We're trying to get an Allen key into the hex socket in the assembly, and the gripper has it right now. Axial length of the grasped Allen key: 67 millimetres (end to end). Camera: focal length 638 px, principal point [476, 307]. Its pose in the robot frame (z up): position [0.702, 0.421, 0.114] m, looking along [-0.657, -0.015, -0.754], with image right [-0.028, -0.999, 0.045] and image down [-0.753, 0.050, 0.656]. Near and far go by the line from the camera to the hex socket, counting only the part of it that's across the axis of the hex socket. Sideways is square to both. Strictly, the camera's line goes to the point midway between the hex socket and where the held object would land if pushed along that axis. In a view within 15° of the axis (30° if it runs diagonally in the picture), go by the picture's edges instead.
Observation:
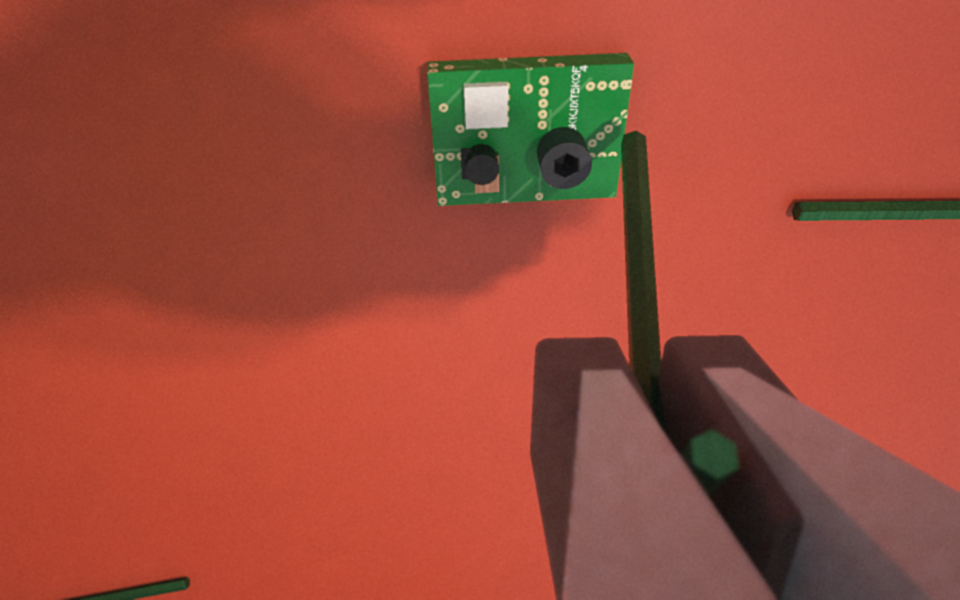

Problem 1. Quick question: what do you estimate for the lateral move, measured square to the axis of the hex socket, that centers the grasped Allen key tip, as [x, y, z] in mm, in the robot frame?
[-5.1, 11.2, 0.0]
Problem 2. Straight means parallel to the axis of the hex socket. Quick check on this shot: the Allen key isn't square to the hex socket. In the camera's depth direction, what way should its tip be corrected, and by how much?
Away from the camera, 11°
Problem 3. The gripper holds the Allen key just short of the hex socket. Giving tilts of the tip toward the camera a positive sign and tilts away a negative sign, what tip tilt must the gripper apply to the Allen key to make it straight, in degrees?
-11°
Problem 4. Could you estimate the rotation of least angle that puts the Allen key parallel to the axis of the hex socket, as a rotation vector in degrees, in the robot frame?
[9, 16, 0]
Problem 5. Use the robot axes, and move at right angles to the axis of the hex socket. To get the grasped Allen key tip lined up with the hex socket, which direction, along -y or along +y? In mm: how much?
11.2 mm +y
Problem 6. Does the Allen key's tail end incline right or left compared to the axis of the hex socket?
left
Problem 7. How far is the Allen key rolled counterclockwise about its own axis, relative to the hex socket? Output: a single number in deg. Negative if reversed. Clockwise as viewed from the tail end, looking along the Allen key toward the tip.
-2
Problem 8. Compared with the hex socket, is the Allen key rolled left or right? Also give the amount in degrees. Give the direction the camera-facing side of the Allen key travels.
2° right
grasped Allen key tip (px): [633, 139]
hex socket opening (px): [566, 166]
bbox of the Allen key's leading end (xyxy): [621, 129, 645, 148]
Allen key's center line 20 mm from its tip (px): [637, 228]
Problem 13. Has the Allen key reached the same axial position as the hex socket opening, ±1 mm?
yes
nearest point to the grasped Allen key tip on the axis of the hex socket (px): [567, 168]
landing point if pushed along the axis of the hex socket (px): [632, 137]
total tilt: 18°
